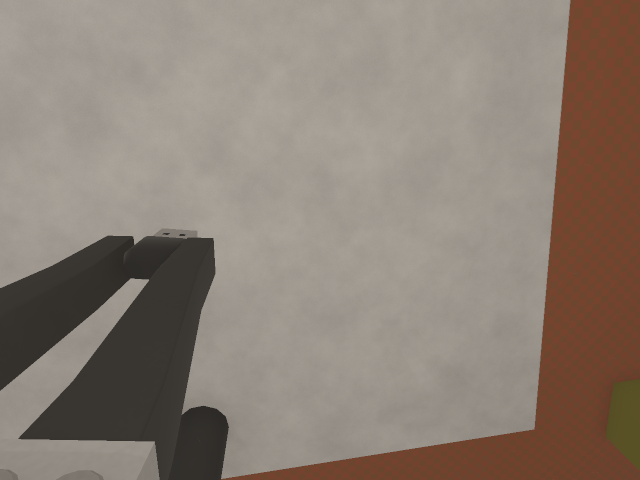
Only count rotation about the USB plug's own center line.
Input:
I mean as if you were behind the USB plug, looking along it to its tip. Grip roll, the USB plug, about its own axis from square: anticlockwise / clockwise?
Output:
clockwise

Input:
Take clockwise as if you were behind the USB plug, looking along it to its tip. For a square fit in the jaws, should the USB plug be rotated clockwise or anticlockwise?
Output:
anticlockwise
